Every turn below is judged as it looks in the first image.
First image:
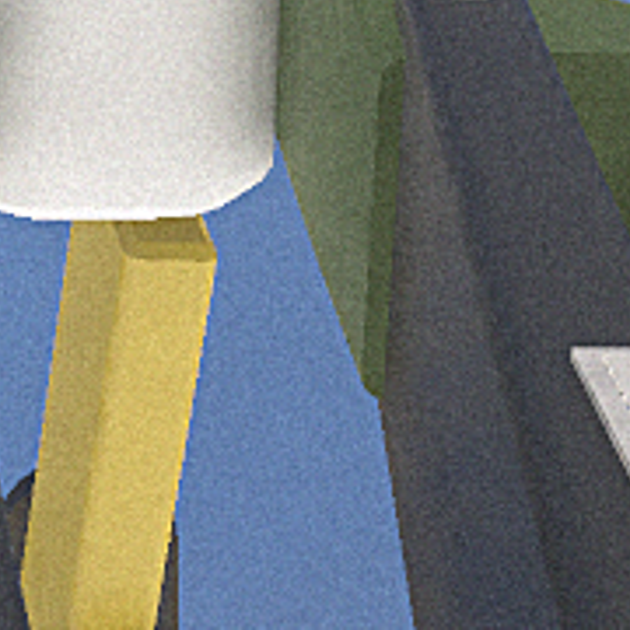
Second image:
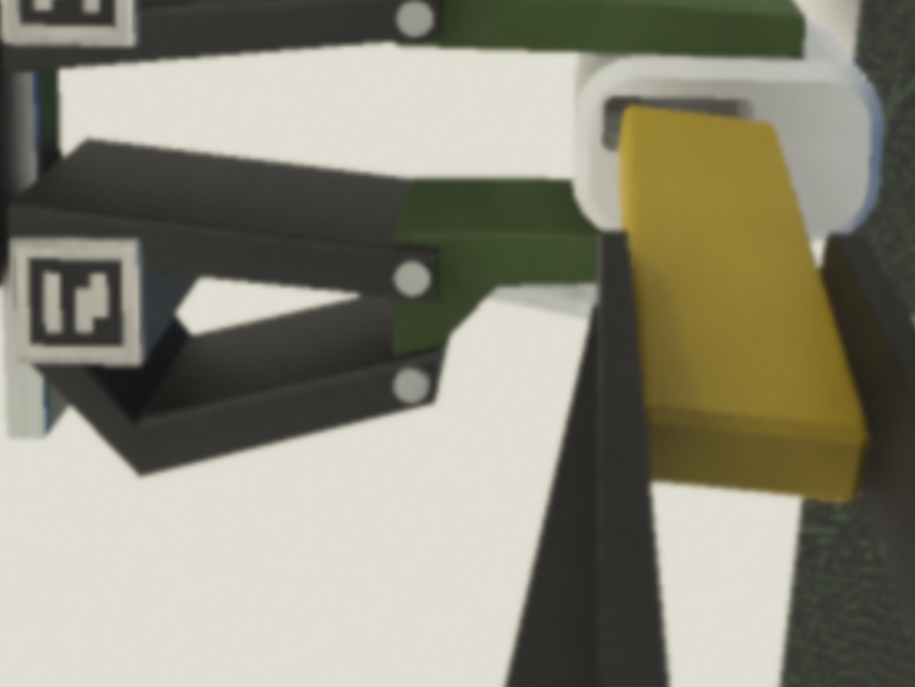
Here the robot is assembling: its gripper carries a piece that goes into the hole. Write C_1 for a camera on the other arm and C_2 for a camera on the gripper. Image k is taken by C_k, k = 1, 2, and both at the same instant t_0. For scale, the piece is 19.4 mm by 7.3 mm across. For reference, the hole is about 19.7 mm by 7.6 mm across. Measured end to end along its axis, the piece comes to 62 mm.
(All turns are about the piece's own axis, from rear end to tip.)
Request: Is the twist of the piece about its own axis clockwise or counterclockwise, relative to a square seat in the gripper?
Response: Counterclockwise
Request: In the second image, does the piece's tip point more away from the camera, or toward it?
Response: Away
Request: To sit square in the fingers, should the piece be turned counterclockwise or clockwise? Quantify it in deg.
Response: 6 degrees clockwise
